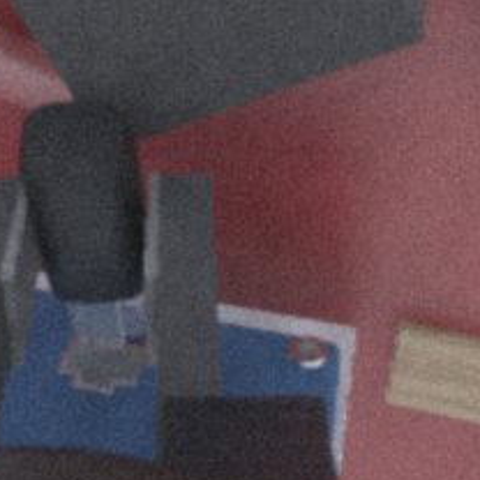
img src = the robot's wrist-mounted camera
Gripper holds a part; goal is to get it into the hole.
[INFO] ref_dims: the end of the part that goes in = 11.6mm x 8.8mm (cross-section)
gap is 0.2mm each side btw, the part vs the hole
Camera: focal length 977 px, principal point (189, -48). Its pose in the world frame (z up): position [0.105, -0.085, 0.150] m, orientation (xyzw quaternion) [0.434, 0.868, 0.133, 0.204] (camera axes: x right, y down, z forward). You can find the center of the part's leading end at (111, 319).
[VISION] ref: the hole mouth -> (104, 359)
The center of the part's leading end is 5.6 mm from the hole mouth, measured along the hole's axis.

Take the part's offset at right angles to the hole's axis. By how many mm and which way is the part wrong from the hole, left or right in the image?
1.6 mm right
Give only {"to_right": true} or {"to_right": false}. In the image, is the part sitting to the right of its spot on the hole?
{"to_right": true}
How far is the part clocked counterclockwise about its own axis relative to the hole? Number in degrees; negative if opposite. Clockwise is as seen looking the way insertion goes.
+14.5
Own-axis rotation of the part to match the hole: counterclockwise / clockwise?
Clockwise
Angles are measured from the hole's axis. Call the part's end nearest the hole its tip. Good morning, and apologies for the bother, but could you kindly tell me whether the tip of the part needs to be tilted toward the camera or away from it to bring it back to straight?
Toward
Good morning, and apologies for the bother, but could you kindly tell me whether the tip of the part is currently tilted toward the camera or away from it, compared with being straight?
Away
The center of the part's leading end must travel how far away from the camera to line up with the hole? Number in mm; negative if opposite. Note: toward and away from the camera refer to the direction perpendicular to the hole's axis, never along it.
-3.4
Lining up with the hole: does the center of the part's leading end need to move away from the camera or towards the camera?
Towards
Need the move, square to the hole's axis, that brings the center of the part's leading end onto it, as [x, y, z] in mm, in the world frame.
[0.2, -0.2, 3.7]
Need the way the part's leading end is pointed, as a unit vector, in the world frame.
[0.81, 0.53, -0.27]
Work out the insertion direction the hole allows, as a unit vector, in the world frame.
[0.83, 0.56, 0.00]
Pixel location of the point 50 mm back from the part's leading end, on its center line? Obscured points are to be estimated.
(73, 131)
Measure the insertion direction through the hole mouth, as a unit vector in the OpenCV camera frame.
[0.01, 0.91, 0.42]
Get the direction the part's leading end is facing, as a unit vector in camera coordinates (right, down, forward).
[0.05, 0.76, 0.64]
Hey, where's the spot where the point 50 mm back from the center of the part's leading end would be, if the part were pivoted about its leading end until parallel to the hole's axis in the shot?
(98, 70)
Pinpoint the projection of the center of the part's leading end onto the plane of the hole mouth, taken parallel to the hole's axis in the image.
(112, 343)
